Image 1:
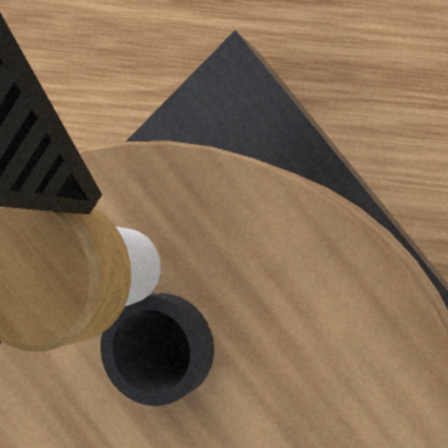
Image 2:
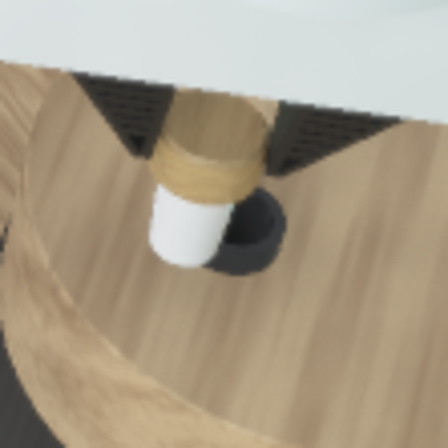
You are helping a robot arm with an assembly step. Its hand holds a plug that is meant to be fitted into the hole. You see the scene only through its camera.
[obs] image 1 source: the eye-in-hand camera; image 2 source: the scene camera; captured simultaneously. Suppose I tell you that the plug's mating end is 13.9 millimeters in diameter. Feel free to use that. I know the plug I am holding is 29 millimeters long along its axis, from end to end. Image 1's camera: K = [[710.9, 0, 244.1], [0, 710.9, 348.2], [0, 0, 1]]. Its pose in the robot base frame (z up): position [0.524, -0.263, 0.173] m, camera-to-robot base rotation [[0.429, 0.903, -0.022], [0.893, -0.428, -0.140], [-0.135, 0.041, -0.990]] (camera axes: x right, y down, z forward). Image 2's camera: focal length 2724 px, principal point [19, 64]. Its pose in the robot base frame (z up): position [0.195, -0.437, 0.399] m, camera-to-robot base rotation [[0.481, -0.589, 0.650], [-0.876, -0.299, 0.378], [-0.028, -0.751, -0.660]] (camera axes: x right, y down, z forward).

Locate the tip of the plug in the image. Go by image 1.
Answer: [125, 266]
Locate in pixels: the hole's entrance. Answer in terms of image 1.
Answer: [150, 351]
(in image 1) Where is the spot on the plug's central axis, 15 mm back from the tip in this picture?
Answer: [81, 270]
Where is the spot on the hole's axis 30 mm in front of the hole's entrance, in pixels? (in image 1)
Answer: [57, 388]
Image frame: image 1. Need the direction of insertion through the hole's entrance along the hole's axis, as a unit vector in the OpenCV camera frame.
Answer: [0.28, -0.16, 0.95]
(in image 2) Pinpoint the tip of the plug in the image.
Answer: [183, 240]
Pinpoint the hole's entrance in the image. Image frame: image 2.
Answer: [235, 215]
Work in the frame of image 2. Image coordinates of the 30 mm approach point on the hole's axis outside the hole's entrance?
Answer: [271, 99]
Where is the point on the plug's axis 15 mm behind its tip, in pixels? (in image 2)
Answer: [199, 182]
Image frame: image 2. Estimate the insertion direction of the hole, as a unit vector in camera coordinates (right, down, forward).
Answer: [-0.15, 0.71, 0.69]
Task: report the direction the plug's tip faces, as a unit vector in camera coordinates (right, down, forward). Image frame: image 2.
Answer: [-0.14, 0.72, 0.68]
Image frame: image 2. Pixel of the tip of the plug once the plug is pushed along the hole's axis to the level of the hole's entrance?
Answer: [179, 252]
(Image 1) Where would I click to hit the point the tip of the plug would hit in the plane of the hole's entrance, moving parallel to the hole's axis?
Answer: [134, 265]
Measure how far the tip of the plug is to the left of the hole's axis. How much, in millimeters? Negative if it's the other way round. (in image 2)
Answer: 7.5
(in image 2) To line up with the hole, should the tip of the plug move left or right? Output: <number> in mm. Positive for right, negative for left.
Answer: 7.5
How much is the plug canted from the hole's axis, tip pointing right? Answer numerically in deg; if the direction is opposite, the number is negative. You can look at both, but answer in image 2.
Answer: 0.9
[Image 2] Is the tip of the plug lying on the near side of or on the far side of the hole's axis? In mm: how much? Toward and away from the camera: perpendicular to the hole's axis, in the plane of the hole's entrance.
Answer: near side, 12.7 mm
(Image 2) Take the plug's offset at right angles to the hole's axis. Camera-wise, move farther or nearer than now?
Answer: Farther
